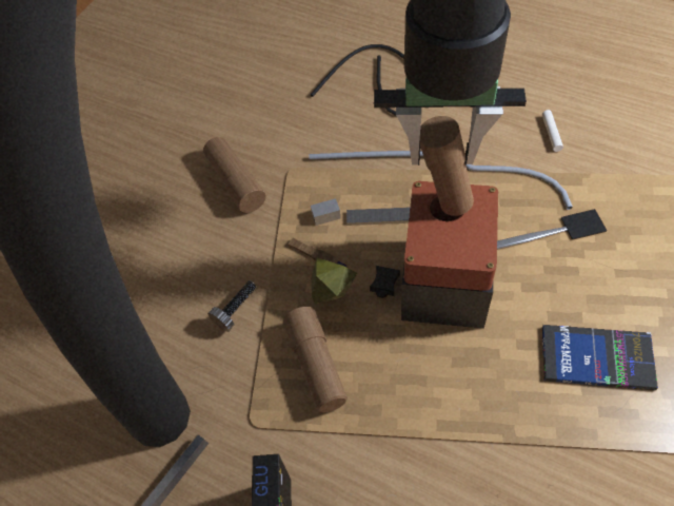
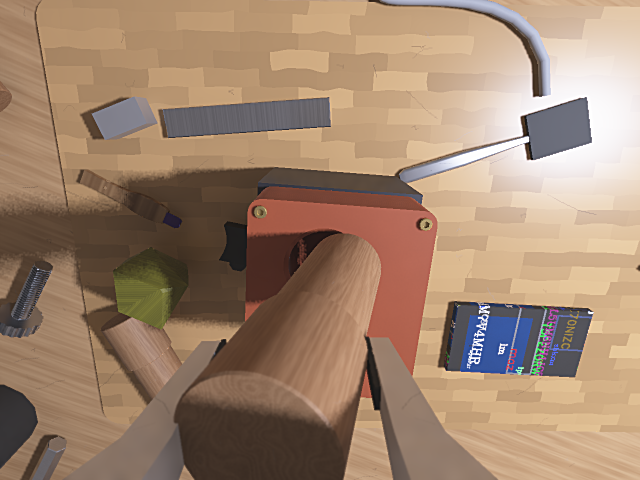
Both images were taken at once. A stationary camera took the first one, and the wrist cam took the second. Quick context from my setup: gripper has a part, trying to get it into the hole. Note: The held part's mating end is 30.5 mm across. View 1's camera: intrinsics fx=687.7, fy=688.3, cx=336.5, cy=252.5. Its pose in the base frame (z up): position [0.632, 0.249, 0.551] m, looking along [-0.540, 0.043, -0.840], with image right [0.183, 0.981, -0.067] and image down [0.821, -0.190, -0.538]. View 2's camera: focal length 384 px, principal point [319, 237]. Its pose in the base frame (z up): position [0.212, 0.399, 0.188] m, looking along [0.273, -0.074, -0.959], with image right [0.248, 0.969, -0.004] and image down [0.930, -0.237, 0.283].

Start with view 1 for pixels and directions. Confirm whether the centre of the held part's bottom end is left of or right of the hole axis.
Right

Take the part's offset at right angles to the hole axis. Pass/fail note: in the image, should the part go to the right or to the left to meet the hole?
To the left

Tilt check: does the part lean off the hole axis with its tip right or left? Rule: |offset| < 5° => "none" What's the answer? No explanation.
Right

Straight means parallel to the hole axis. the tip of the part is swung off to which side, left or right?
right

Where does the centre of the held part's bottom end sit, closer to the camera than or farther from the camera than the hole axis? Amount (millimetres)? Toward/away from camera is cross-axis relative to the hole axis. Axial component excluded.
2.7 mm farther

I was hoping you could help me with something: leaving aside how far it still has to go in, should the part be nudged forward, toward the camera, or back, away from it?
forward
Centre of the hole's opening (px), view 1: [446, 206]
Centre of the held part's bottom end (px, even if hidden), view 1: [457, 203]
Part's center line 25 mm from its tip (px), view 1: [453, 187]
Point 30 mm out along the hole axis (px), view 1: [448, 186]
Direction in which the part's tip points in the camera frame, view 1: [0.30, 0.53, 0.80]
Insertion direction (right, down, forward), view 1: [0.07, 0.54, 0.84]
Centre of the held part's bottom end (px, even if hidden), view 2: [345, 266]
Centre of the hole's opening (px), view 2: [323, 266]
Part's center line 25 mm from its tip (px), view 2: [334, 289]
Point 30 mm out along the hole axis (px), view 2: [323, 296]
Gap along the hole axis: 3.2 mm
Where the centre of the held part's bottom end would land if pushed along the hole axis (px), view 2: [345, 263]
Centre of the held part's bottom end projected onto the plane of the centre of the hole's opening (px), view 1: [457, 205]
